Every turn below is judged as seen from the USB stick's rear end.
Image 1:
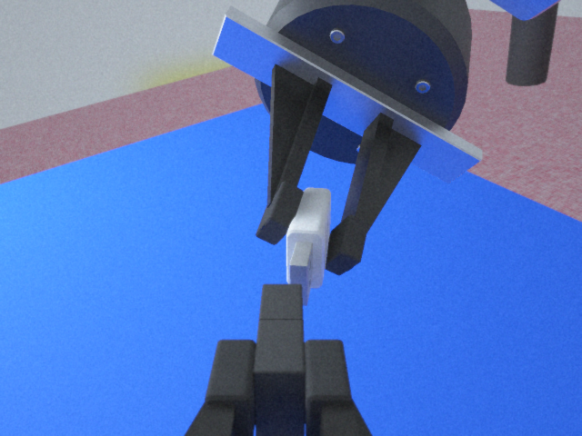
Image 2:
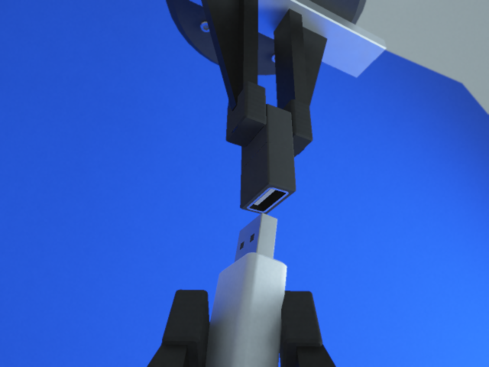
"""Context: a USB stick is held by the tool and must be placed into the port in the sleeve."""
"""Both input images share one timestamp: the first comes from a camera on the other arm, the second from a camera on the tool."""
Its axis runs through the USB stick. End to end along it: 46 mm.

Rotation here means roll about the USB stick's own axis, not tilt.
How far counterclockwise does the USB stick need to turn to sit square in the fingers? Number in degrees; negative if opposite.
28.8
